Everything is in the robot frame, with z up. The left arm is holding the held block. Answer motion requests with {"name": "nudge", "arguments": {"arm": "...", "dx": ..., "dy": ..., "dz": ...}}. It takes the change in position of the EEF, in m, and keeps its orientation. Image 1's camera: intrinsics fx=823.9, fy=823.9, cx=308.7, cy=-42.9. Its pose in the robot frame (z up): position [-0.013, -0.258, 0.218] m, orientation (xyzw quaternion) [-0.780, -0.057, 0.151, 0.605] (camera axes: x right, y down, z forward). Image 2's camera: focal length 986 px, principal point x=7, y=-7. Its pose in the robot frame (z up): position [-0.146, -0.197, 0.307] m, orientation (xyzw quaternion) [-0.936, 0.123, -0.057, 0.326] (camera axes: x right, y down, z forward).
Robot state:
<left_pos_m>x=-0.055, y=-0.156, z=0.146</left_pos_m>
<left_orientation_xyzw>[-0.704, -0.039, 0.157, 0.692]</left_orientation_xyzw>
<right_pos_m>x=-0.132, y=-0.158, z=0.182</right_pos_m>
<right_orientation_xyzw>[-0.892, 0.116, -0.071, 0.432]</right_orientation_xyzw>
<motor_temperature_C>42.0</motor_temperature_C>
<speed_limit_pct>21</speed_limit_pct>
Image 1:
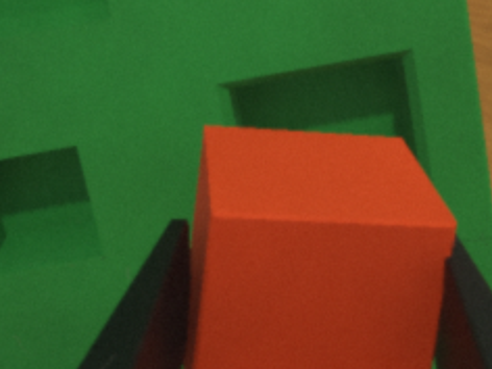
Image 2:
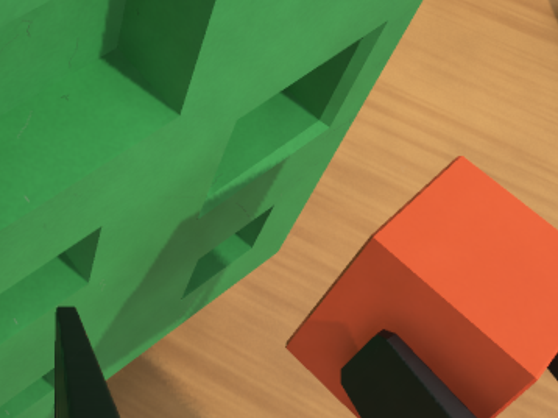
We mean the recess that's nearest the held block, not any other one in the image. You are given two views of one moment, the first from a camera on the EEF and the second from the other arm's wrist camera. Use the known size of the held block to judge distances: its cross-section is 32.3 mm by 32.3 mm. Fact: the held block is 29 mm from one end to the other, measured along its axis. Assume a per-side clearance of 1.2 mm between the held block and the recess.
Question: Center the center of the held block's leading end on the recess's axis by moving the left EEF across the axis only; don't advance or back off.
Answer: {"name": "nudge", "arguments": {"arm": "left", "dx": 0.008, "dy": 0.003, "dz": -0.003}}
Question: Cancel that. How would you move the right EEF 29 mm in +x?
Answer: {"name": "nudge", "arguments": {"arm": "right", "dx": 0.029, "dy": 0.000, "dz": 0.000}}
